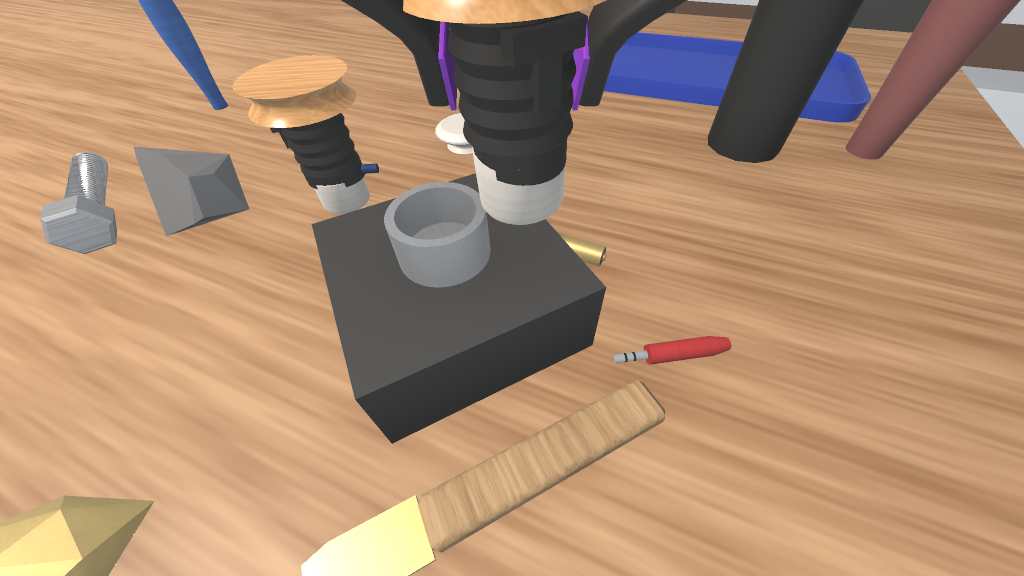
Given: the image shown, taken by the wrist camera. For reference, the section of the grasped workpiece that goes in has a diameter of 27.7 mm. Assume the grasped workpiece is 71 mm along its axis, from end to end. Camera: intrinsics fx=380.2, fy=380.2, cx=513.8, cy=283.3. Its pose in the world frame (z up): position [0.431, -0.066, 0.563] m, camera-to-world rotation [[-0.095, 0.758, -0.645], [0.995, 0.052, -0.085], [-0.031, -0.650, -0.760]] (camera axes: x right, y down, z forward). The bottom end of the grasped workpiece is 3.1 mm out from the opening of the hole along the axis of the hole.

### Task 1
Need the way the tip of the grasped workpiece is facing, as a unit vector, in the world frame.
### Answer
[-0.03, 0.03, -1.00]

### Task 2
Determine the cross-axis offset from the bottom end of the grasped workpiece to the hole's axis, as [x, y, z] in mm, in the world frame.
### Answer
[4.9, -29.3, 0.0]

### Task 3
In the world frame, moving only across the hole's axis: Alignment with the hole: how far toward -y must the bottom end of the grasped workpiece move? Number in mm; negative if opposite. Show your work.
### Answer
Move to the right ≈ -29.6 mm, along [-0.23, 0.97, 0.00]
Move away from the viewer ≈ 2.1 mm, along [-0.97, -0.23, 0.00]
y: -29.6 × 0.97 + 2.1 × -0.23 = -29.2 mm
Final answer: 29.2

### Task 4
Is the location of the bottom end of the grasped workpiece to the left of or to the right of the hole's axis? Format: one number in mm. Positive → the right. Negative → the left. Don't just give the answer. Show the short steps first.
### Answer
Tip at [521, 198], hole at [435, 211]
Gap along the axis ≈ 3.1 mm
Pushed straight in, it lands at [522, 205]
Its miss has a component of 86.8 px to the right
Scale that way ≈ 2.93 px/mm
Offset = 86.8 / 2.93 = 29.6 mm
Final answer: 29.6

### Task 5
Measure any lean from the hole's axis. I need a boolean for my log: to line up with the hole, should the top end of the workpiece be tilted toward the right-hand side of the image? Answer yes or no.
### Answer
yes

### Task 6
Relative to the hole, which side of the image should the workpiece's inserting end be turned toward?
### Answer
Left

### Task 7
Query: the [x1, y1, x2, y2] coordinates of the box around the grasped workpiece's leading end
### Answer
[483, 174, 561, 224]

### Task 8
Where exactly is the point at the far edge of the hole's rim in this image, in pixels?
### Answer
[435, 187]

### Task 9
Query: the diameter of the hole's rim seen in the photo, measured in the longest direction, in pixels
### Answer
83 px

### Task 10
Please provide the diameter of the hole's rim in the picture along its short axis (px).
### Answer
51 px

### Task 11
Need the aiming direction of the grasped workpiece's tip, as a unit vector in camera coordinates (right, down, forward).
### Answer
[0.06, 0.62, 0.78]

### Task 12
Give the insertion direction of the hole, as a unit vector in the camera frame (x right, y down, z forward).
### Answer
[0.03, 0.65, 0.76]

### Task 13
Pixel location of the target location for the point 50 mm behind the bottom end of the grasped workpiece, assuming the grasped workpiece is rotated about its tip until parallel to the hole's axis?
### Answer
[518, 25]
